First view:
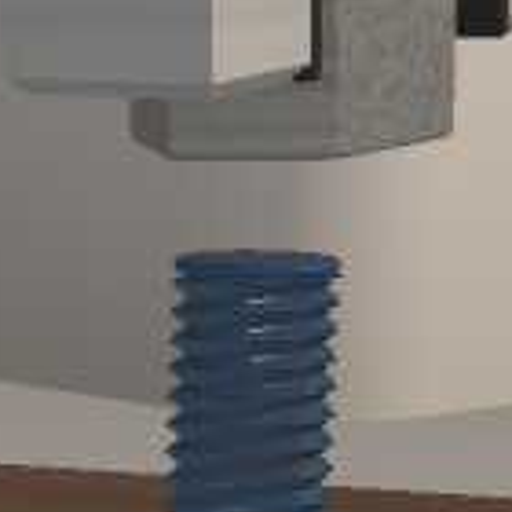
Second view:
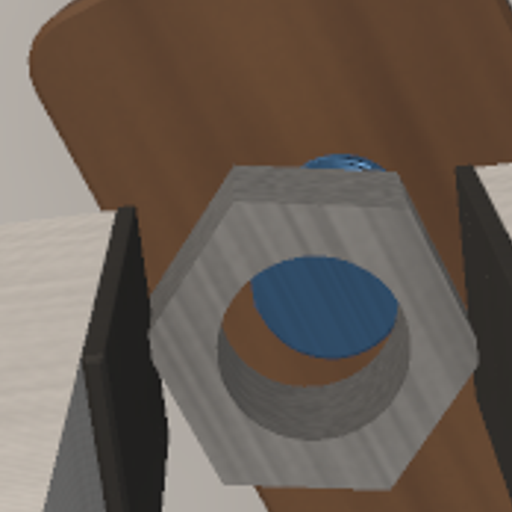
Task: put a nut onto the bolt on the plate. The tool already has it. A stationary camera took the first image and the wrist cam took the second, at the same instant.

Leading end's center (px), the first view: (289, 139)
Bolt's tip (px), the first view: (257, 257)
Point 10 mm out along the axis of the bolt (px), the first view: (264, 105)
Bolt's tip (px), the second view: (330, 287)
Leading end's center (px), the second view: (308, 302)
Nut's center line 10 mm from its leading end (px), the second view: (314, 348)
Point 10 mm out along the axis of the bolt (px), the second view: (322, 331)
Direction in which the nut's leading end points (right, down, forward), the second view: [-0.04, -0.31, 0.95]
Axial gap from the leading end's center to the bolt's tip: 7.8 mm
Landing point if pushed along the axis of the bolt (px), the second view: (315, 269)
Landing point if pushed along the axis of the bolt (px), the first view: (283, 257)
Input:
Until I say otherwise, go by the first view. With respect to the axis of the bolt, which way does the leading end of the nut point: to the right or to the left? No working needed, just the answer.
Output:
Right
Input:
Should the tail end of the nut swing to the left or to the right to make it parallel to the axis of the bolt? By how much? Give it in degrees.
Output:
3° right
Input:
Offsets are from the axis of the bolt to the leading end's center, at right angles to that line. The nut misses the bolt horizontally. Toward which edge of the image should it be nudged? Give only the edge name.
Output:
left
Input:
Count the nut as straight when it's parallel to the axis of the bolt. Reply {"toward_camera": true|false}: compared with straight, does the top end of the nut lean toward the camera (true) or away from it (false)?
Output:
{"toward_camera": true}
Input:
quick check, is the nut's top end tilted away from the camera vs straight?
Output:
no
